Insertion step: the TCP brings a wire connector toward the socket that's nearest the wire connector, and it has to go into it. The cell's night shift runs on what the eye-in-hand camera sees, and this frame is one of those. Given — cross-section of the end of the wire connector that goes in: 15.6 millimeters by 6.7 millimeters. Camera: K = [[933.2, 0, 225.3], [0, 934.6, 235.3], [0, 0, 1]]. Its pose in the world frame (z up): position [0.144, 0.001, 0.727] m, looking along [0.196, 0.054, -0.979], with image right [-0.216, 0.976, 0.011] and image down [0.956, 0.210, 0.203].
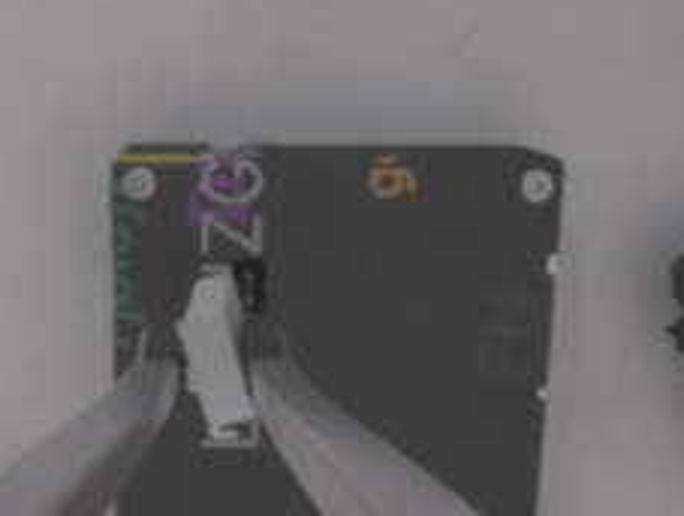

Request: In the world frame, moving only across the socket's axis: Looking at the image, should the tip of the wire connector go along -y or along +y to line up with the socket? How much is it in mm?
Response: +y, 4.2 mm
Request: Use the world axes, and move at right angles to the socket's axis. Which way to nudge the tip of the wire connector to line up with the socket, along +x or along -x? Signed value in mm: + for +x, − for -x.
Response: -2.1
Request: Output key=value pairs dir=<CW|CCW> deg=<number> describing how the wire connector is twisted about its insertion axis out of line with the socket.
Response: dir=CCW deg=17
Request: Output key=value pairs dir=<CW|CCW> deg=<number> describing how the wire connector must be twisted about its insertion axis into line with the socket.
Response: dir=CW deg=17
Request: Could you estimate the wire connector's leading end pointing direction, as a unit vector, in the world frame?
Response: [-0.02, 0.05, -1.00]
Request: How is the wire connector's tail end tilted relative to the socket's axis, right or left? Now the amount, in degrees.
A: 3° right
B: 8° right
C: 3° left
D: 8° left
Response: C
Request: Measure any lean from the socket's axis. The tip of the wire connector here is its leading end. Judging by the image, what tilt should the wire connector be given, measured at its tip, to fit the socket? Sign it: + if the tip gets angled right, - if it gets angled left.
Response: -3°
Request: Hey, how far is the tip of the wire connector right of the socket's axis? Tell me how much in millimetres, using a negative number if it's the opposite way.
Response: -4.6
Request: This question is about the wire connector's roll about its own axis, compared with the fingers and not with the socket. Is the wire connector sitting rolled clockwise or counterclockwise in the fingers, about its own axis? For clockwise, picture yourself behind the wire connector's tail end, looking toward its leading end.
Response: counterclockwise
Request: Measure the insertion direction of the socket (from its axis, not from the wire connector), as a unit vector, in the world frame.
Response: [0.00, 0.00, -1.00]
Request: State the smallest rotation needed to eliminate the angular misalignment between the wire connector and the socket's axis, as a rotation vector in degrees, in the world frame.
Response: [-3, -1, 0]
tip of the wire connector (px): [225, 316]
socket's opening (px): [249, 301]
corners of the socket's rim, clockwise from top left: [230, 260], [268, 260], [267, 341], [230, 341]
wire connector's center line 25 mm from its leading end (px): [217, 363]
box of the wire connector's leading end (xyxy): [194, 271, 254, 360]
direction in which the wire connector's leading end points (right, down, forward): [0.05, -0.21, 0.98]
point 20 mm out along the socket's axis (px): [253, 334]
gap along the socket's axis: 5.8 mm
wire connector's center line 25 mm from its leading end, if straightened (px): [226, 362]
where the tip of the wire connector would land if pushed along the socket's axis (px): [224, 307]
